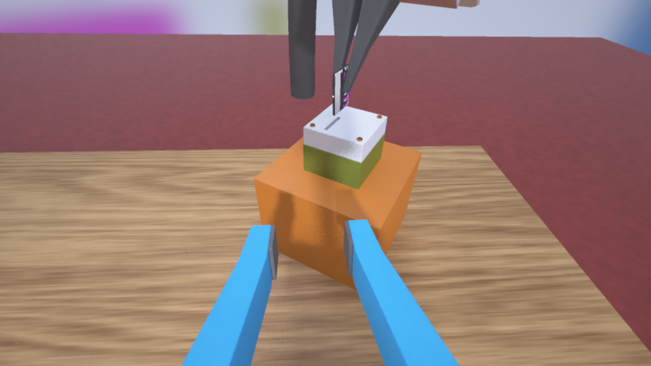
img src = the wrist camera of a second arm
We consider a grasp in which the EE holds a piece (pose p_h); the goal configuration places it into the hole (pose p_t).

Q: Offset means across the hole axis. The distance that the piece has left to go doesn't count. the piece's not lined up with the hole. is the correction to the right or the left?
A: to the left
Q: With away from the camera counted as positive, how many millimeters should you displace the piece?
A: 3.4 mm
